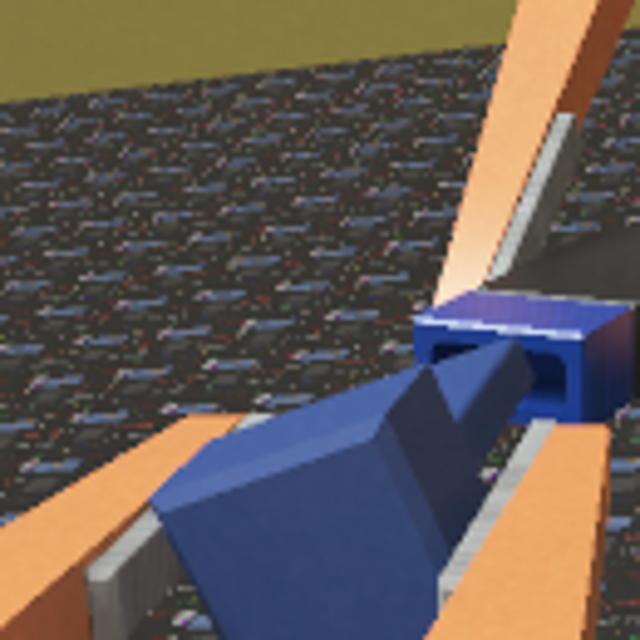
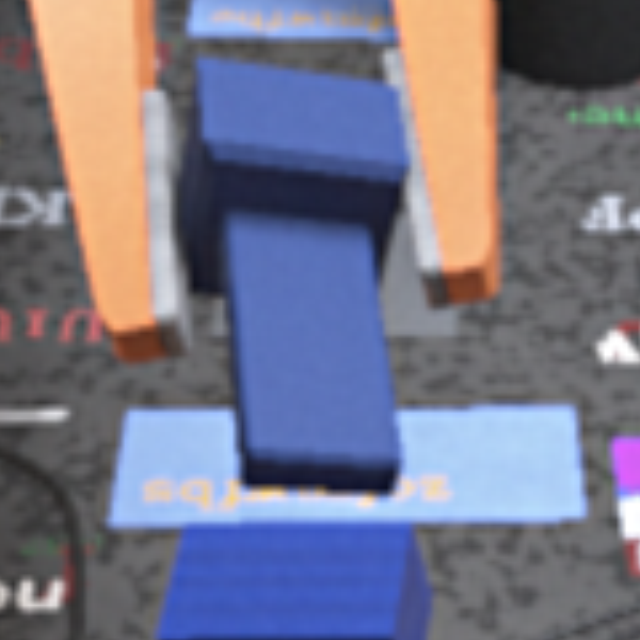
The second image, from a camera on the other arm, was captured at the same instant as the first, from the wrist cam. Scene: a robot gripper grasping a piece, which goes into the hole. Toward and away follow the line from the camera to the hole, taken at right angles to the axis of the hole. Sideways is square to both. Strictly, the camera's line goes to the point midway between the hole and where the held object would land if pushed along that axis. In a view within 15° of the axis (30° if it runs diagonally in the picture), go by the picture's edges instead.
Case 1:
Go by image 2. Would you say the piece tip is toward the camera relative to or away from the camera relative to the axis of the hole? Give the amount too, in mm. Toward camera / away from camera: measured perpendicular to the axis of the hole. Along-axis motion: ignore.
Toward, 1 mm
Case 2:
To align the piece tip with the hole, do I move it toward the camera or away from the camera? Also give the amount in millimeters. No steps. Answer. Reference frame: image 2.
Away, 1 mm
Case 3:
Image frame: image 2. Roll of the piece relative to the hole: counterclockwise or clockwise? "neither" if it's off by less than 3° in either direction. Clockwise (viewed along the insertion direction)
Counterclockwise
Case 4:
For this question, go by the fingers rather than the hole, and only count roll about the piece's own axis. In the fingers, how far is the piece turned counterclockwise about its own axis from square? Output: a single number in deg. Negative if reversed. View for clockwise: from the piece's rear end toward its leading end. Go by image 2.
22
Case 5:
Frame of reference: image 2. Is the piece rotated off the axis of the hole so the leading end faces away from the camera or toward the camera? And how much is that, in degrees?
Toward, 6°
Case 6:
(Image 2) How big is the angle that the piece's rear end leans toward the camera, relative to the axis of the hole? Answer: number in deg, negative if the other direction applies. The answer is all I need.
-6
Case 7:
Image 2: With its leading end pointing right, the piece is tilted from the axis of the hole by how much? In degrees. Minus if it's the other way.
13
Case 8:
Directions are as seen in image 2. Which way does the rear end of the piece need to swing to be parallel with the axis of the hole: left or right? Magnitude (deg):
Right, 13°
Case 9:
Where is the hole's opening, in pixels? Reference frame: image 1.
(498, 376)
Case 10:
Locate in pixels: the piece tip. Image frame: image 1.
(463, 379)
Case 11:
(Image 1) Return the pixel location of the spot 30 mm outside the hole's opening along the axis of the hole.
(309, 488)
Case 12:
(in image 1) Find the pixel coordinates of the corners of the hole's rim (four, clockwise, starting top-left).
(431, 340), (565, 354), (565, 413), (433, 398)
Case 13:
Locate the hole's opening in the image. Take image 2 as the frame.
(312, 555)
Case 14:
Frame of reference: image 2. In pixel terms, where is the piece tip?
(322, 478)
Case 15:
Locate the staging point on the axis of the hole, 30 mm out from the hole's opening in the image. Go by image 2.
(369, 265)
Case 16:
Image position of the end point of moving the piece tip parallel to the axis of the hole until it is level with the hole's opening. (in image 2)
(309, 544)
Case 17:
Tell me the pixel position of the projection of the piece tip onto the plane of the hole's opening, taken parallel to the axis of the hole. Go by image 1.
(496, 361)
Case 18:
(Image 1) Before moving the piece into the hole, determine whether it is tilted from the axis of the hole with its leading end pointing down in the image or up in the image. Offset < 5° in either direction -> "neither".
Up
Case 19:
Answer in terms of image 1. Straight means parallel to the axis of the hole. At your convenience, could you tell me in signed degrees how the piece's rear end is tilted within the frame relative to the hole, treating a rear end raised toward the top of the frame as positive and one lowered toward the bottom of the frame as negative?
-9°
